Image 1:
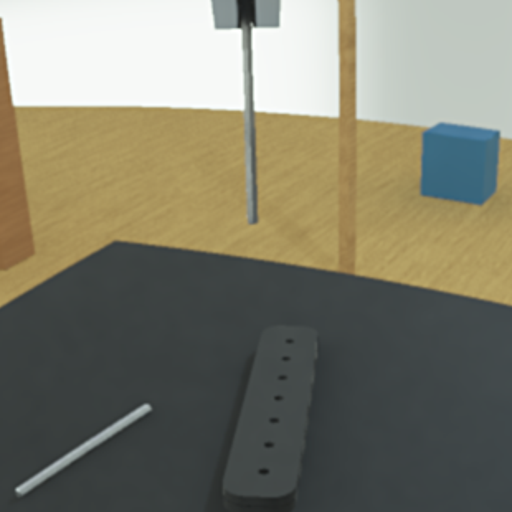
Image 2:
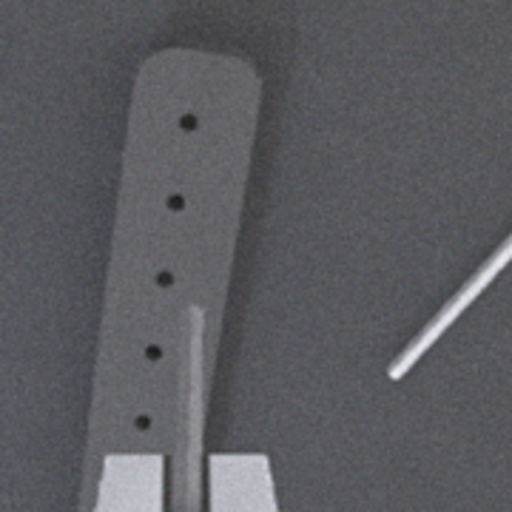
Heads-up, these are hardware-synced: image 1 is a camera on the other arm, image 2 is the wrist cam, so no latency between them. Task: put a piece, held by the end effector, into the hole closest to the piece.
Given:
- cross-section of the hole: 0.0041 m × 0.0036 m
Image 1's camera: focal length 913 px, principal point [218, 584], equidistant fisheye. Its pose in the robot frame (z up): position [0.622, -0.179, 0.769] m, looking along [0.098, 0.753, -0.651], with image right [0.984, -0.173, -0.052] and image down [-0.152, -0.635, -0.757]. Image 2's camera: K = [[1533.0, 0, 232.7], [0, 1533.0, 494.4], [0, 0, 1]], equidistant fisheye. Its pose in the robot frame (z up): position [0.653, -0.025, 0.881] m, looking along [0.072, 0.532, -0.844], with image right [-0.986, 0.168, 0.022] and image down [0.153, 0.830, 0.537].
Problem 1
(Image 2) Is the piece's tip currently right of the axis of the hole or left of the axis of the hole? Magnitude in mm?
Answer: Right, 0.8 mm

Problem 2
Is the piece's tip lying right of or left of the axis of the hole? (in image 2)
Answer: Right

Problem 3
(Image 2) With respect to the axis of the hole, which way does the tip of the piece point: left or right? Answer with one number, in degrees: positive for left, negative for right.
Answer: -1

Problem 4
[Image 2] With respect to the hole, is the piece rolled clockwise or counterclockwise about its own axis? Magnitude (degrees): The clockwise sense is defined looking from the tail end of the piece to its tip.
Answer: Unclear from this view: probably between 17° clockwise and 22° counterclockwise. A closer look or another angle would help.
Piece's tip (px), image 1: [252, 223]
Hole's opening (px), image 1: [263, 471]
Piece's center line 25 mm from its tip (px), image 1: [250, 138]
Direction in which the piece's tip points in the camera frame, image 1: [0.04, 0.75, 0.66]
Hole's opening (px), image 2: [188, 122]
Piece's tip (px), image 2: [192, 314]
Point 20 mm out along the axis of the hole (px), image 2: [188, 158]
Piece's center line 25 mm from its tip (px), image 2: [189, 399]
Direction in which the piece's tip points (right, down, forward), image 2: [-0.01, -0.53, 0.85]
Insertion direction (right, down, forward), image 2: [-0.02, -0.54, 0.84]
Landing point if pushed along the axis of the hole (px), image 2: [193, 120]
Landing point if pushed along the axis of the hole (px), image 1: [261, 472]

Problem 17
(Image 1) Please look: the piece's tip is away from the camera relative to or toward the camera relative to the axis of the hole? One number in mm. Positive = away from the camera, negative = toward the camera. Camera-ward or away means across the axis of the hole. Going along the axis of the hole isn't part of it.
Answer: -0.5
